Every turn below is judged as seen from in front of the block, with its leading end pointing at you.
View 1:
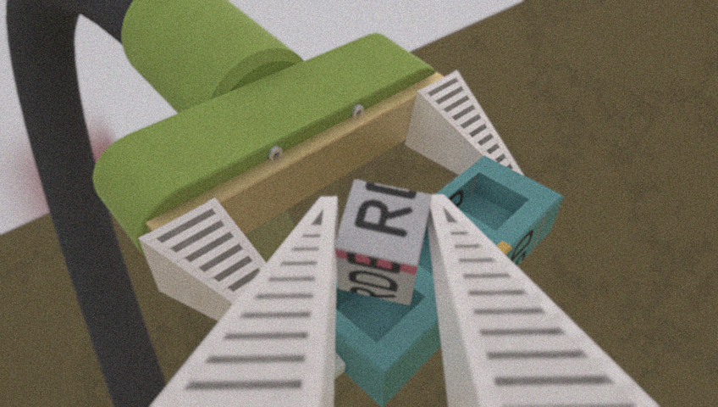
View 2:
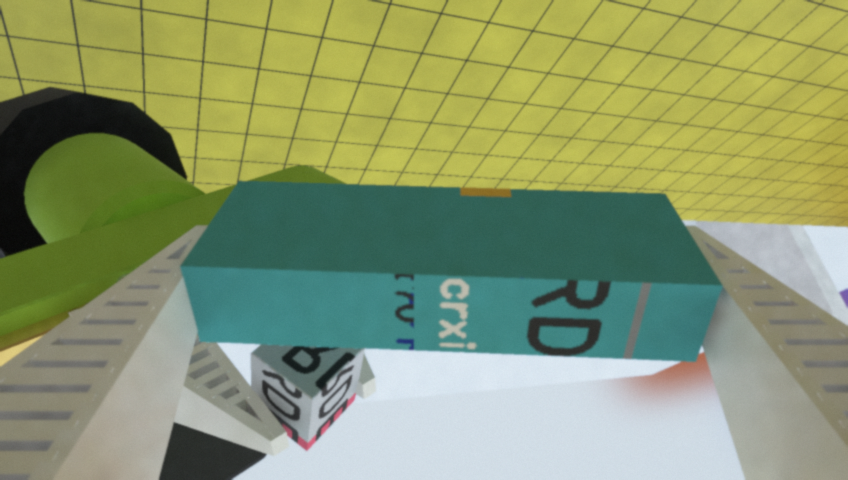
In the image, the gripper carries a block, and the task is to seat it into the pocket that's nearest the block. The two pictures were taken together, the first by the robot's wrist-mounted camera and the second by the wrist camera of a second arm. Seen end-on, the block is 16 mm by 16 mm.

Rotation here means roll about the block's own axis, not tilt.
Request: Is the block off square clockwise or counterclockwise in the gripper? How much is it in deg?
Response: 15° counterclockwise
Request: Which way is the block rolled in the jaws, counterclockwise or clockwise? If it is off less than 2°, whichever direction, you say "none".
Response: Counterclockwise
